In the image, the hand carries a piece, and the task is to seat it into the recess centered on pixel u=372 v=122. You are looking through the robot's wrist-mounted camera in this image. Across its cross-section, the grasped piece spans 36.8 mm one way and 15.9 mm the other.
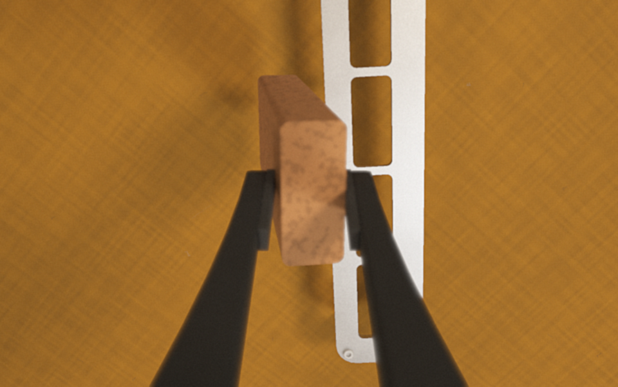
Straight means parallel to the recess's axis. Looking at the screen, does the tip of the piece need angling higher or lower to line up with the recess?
Lower
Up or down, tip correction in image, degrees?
Down 2°
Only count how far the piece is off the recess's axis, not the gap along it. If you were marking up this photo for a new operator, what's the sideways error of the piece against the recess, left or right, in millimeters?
Left, 37.7 mm
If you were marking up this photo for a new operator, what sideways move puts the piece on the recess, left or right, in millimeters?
Right, 37.7 mm
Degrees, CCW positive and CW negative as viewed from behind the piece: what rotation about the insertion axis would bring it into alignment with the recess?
3°
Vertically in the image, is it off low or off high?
High
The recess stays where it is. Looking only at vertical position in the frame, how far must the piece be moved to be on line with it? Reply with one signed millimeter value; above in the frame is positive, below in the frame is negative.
-1.8 mm
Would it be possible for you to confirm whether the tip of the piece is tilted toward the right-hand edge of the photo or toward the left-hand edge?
It is tilted toward the left-hand edge.
